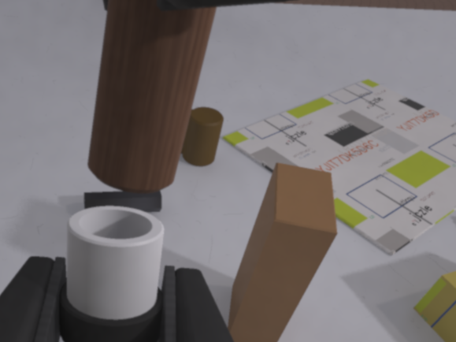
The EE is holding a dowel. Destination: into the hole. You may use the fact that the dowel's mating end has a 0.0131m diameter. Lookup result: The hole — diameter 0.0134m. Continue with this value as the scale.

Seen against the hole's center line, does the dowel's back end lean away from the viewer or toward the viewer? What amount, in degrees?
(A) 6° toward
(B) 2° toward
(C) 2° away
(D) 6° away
A
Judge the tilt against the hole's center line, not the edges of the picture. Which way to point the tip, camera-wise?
Toward the camera.
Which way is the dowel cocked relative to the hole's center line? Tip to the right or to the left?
Left
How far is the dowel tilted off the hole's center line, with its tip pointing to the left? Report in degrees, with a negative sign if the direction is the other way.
6
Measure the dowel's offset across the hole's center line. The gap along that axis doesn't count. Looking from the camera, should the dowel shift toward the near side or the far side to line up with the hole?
Far side
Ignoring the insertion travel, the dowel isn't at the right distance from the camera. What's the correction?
Move it farther from the camera.
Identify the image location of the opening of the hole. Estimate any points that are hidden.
[115, 223]
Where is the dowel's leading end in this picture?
[130, 176]
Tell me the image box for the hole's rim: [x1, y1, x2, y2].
[79, 209, 152, 239]
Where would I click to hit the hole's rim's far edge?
[117, 209]
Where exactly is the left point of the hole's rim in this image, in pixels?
[79, 220]
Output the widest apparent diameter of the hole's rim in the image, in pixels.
73
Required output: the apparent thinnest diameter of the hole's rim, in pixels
29
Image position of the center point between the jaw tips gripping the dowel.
[185, 9]
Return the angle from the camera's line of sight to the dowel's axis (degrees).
67
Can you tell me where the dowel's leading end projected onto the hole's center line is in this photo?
[119, 158]
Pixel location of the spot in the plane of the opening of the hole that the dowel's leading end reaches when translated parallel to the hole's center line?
[125, 248]
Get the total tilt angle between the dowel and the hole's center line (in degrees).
8
